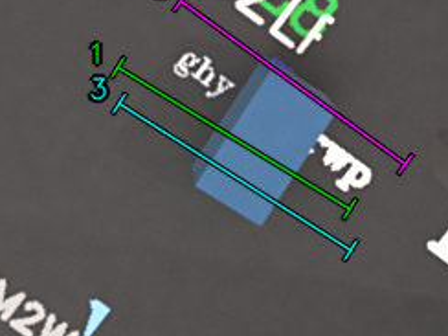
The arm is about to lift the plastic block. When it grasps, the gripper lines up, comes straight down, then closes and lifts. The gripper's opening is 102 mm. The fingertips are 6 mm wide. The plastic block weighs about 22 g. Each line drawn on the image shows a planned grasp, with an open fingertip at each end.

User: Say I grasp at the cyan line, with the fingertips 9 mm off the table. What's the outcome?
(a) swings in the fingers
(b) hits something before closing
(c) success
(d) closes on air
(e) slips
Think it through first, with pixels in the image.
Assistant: Open fingertips: (119, 103) and (350, 250)
Way in: clear.
The fingers overlap it by 9 mm from their tips.
Width at the pads: 27 mm
Once gripped, the pads press on it head-on.
Weight: about 22 g
Center of mass: (262, 138), 17 mm horizontally from the middle of where it's gripped
The pads can hold that.
Answer: c
